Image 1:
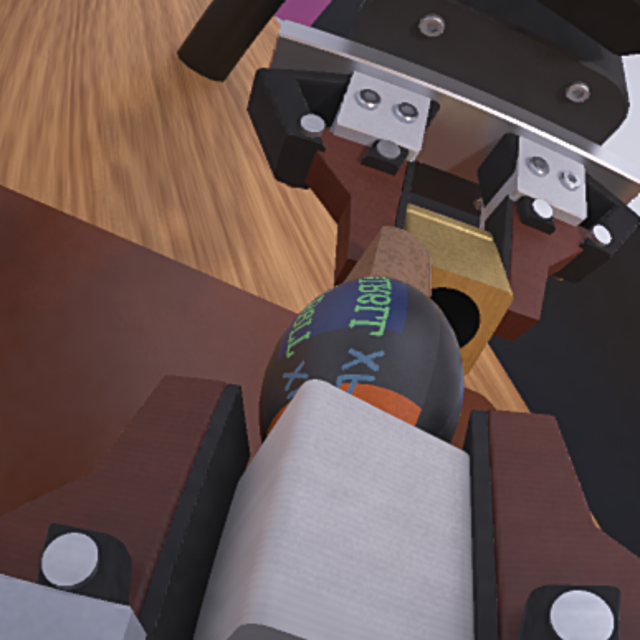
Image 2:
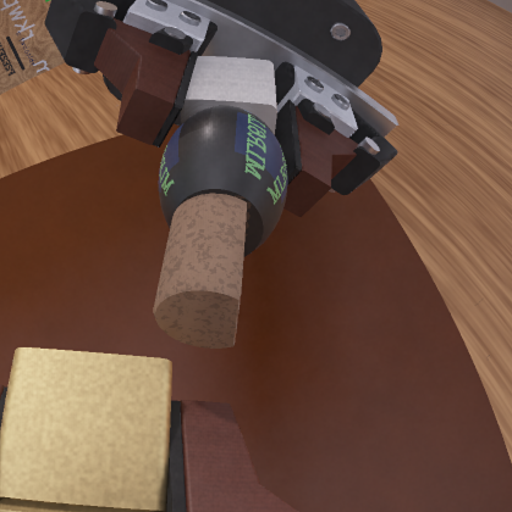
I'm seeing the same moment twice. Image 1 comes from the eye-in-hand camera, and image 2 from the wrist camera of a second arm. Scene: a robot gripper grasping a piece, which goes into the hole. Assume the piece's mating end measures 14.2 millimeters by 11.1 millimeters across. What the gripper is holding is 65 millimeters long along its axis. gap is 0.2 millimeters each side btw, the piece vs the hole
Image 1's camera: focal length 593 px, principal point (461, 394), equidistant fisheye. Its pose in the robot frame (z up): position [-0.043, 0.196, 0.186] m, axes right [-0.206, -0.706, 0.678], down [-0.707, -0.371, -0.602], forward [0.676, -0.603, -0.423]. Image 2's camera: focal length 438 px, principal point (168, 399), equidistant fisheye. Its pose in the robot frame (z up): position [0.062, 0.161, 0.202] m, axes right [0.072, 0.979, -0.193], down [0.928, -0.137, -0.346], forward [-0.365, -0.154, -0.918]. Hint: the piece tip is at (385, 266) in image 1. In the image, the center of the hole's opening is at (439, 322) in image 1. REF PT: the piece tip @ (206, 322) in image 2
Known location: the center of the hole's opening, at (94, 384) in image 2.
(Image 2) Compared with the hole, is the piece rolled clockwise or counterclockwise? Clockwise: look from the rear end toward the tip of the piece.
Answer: clockwise
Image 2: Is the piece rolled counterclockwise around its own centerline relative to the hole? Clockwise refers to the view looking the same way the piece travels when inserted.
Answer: no
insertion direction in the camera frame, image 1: [-0.11, -0.68, 0.73]
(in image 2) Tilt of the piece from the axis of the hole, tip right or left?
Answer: left
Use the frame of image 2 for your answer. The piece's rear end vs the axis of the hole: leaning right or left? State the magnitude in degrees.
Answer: 6° right
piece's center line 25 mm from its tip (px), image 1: (365, 366)
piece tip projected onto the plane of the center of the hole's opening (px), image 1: (385, 248)
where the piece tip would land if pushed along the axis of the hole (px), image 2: (206, 361)
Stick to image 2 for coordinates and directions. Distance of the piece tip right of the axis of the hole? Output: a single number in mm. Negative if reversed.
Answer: 14.6
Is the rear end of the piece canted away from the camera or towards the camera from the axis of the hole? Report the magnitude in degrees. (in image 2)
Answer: 1° away
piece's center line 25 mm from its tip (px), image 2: (221, 197)
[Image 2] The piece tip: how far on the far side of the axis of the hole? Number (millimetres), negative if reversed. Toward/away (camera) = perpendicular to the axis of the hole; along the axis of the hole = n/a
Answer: -9.7
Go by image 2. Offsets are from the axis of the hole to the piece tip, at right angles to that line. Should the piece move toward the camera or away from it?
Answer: away
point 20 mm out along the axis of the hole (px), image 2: (108, 273)
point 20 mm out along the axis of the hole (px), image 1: (450, 399)
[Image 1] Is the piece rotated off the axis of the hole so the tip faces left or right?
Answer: right
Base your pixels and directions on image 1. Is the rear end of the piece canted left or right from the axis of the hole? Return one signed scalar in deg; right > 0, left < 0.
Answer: -6
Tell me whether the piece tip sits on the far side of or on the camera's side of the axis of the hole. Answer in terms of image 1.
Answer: camera's side
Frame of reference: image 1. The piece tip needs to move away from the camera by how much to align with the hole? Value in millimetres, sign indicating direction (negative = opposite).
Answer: 15.7
